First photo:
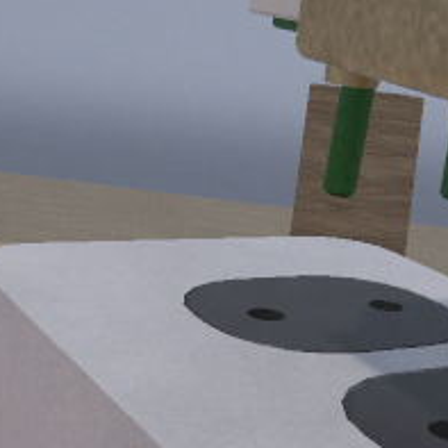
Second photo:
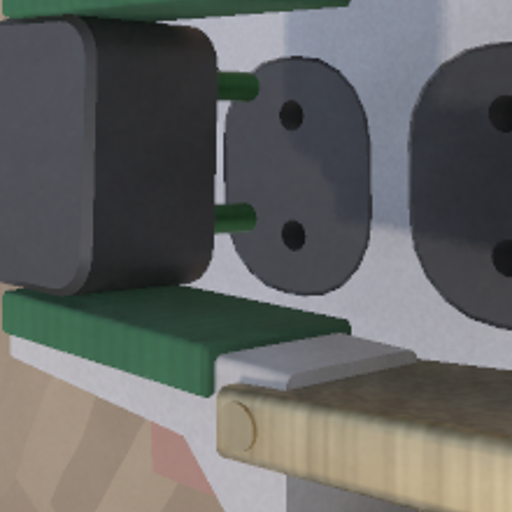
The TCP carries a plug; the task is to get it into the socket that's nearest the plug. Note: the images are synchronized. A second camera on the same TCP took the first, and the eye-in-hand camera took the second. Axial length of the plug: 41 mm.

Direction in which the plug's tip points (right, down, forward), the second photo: [0.80, 0.03, 0.60]
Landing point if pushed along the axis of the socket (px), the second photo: (323, 149)
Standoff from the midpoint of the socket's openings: 16 mm
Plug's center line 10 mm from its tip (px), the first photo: (412, 120)
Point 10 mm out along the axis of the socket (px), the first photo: (338, 233)

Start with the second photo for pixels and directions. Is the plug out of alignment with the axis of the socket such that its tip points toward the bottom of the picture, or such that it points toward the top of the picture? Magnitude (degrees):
Down, 1.5 degrees
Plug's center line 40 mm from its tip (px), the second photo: (34, 152)
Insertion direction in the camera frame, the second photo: [0.83, 0.00, 0.56]

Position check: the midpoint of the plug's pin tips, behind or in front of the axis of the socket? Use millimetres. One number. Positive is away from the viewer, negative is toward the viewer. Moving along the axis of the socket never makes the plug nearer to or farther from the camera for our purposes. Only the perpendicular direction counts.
-7
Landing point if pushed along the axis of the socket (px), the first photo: (382, 323)

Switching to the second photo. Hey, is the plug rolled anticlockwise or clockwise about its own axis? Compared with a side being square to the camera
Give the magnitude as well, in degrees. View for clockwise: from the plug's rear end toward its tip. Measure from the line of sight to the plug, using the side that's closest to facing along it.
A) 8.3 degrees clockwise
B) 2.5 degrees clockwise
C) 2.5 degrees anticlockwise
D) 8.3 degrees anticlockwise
B

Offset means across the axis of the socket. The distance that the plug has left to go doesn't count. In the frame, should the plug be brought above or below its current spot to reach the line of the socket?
Below
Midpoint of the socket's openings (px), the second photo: (292, 175)
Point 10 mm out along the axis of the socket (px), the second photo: (247, 178)
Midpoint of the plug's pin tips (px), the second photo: (248, 152)
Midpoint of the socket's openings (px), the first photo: (328, 310)

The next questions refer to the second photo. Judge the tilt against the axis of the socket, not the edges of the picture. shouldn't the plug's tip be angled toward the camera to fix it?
yes

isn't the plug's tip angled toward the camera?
no
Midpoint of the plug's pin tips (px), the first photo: (398, 196)

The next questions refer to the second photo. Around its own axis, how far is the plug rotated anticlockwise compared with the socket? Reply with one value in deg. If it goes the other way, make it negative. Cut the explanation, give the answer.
-1.4

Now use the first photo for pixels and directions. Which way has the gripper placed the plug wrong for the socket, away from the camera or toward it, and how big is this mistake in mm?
Toward the camera, 3 mm.

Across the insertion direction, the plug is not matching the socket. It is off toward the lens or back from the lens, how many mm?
Toward the lens, 3 mm.
